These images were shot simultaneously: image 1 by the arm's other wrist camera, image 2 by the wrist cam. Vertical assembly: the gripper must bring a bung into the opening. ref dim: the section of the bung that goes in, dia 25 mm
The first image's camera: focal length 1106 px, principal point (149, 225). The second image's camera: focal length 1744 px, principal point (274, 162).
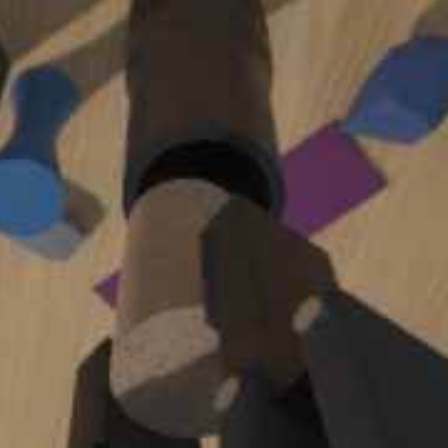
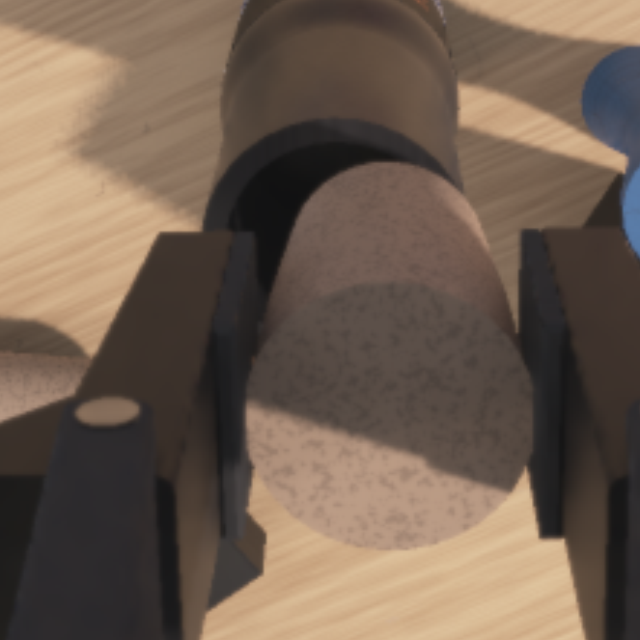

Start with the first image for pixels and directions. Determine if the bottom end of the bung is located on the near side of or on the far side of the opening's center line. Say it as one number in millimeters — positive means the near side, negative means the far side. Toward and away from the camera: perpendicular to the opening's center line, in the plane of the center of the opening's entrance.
-4.7
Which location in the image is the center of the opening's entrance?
(203, 199)
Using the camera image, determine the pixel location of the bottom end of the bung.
(185, 229)
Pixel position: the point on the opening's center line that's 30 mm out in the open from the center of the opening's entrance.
(206, 289)
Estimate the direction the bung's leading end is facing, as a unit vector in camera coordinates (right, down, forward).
[0.00, -0.52, 0.85]
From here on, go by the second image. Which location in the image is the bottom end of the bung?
(387, 255)
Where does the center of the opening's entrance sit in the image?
(335, 248)
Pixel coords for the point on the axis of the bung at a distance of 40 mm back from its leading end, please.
(388, 402)
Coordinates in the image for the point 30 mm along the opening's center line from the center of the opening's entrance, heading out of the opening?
(333, 353)
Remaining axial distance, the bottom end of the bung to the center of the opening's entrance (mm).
3.1 mm
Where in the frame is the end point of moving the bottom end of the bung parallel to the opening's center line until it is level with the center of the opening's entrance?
(386, 245)
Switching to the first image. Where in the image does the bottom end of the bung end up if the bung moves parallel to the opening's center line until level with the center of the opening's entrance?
(185, 221)
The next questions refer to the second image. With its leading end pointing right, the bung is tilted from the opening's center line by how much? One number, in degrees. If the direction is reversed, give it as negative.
0.8
